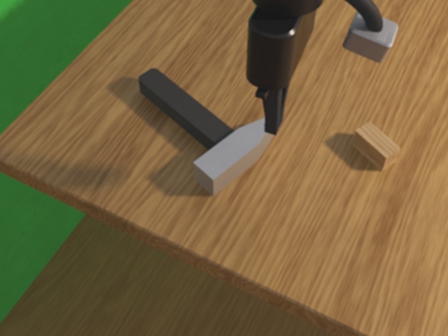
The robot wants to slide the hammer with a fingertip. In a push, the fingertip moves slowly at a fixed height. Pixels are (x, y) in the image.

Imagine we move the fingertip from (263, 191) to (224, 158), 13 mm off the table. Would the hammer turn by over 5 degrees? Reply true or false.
true
